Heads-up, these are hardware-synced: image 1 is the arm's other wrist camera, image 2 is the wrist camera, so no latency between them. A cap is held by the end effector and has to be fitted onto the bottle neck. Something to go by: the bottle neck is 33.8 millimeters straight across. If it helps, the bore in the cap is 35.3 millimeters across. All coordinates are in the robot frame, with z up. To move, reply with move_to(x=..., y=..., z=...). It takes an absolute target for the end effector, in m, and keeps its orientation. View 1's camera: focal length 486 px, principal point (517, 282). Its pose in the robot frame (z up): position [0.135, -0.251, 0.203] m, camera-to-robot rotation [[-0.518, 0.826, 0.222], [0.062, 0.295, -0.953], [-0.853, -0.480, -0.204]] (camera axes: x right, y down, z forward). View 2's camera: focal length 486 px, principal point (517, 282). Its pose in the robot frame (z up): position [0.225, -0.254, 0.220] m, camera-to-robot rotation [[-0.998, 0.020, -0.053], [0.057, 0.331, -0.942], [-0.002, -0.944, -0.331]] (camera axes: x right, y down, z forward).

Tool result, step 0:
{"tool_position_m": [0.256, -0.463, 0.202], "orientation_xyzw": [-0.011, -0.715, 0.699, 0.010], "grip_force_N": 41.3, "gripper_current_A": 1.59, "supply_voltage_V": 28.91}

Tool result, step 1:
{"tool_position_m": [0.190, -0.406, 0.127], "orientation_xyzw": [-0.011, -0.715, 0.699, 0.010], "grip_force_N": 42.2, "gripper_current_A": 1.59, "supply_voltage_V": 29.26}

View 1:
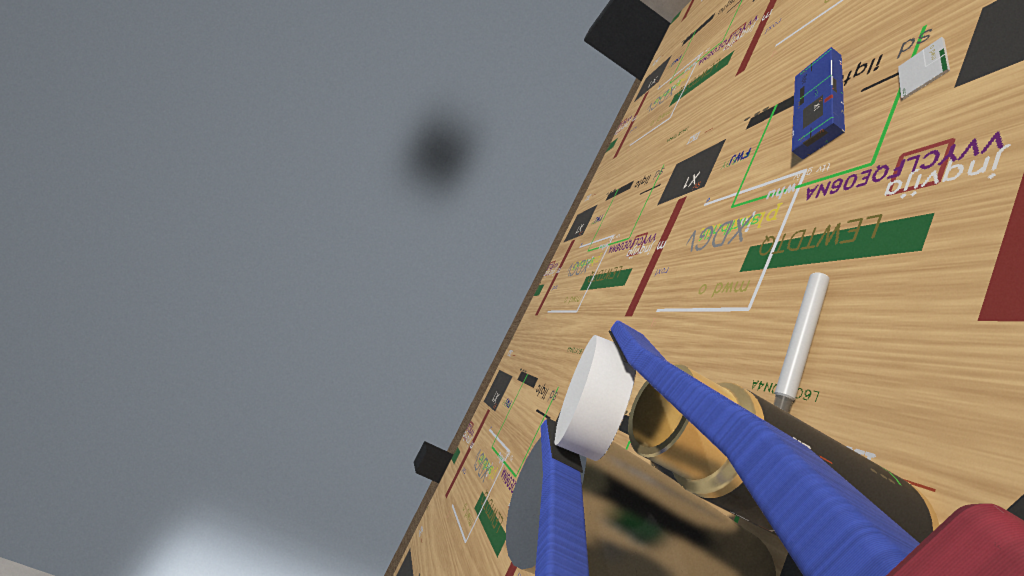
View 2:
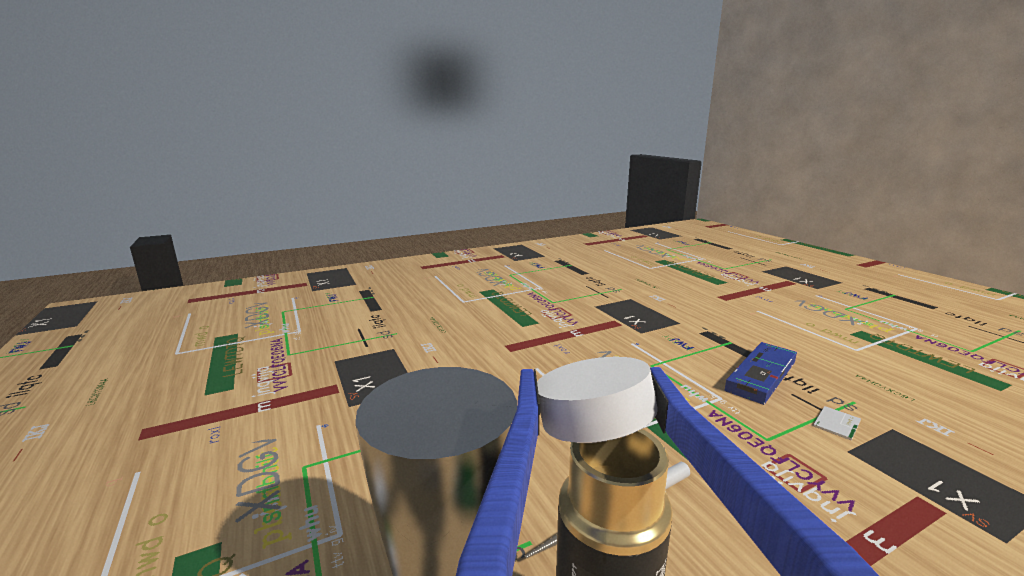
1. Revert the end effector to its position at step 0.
move_to(x=0.256, y=-0.463, z=0.202)
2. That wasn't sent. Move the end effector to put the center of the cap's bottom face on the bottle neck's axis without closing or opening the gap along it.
move_to(x=0.183, y=-0.404, z=0.127)
